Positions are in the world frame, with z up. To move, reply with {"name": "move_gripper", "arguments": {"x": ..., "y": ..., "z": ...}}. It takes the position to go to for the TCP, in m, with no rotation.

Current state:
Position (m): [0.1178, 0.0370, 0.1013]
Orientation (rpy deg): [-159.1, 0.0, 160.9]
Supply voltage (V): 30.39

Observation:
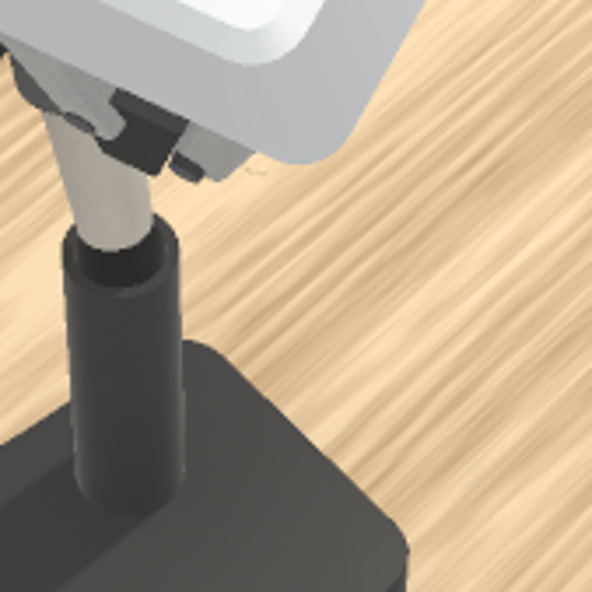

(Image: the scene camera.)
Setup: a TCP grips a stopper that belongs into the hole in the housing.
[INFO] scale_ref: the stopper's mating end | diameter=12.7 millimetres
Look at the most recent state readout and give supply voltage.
30.39 V
